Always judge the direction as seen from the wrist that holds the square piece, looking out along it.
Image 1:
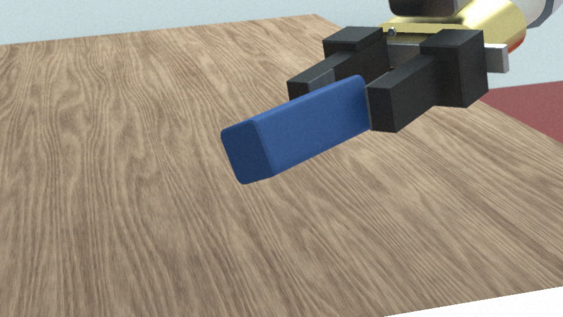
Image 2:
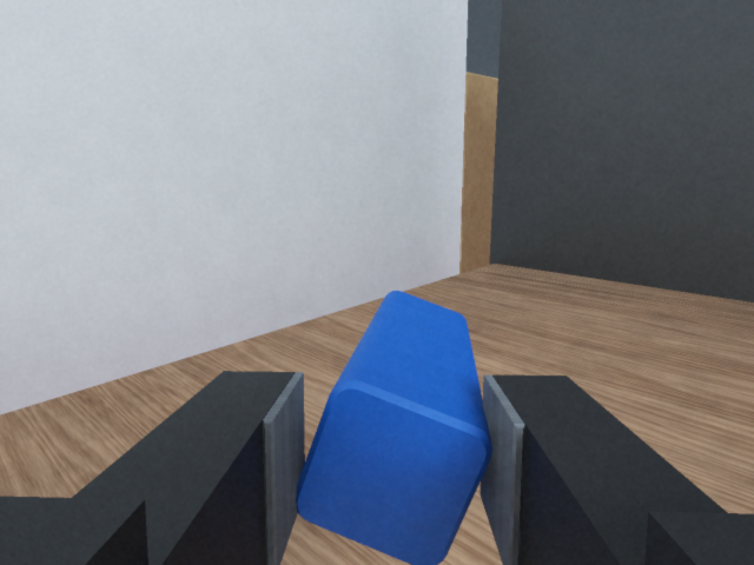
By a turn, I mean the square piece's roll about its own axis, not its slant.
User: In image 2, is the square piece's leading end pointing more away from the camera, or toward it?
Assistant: Away
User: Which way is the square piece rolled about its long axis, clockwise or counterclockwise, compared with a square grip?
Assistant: Clockwise
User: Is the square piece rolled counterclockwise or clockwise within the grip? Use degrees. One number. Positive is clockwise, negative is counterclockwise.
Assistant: 20
